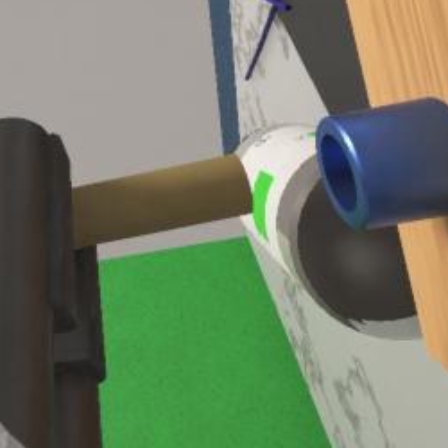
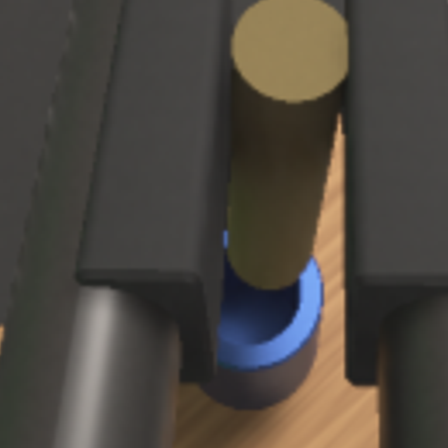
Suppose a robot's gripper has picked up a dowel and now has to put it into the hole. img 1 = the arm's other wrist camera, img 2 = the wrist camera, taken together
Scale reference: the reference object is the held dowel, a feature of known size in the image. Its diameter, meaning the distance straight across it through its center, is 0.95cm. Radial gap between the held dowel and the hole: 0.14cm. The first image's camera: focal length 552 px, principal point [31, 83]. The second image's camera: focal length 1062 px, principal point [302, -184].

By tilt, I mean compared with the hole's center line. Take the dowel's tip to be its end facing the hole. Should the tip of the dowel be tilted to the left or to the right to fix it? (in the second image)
The tip should be tilted to the right.
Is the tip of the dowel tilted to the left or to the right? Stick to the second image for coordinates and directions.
The tip is tilted to the left.
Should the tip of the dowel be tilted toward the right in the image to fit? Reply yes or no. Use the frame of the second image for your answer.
yes
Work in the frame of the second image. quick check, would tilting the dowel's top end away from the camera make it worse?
no
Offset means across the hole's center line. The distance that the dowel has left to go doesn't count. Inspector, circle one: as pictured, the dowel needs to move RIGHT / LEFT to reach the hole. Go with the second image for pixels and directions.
Left
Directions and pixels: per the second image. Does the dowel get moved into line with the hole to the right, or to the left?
left
